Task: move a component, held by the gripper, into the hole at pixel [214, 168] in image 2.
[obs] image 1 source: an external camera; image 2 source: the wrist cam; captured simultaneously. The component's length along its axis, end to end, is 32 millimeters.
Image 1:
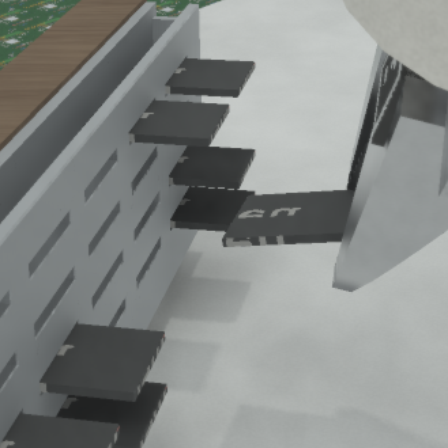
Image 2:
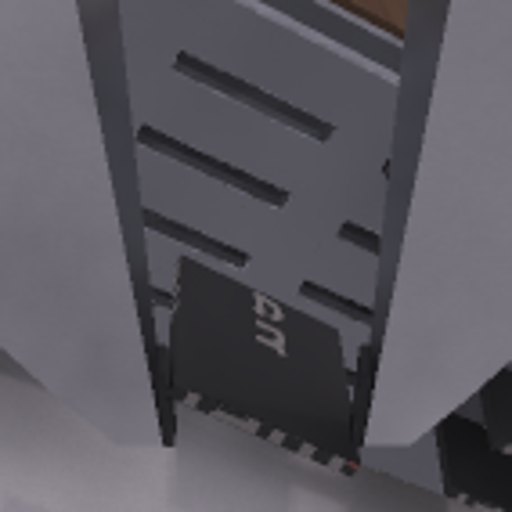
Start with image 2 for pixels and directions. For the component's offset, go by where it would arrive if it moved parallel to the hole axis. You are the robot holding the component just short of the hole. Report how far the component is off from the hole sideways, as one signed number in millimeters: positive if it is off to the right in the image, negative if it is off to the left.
+6.8 mm
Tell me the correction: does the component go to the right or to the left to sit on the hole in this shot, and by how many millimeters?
To the left, 6.8 millimeters
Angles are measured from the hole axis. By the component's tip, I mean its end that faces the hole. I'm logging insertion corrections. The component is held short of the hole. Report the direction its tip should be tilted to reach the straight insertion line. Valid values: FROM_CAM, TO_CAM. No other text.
TO_CAM
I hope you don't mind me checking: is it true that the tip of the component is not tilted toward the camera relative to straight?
Yes
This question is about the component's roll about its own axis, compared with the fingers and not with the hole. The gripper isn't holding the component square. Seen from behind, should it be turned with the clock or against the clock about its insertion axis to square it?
It should be turned against the clock.
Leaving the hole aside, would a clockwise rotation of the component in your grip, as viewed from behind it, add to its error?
Yes
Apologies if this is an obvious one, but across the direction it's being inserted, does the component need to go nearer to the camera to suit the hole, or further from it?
nearer
